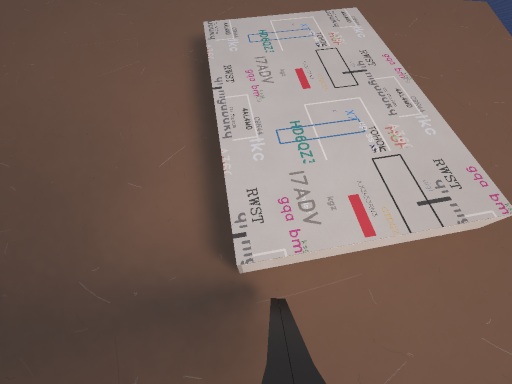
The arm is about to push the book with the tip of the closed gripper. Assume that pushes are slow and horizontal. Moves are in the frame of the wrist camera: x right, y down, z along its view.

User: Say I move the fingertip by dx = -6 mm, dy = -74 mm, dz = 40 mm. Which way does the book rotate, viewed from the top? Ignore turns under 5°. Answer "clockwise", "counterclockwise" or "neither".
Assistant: clockwise
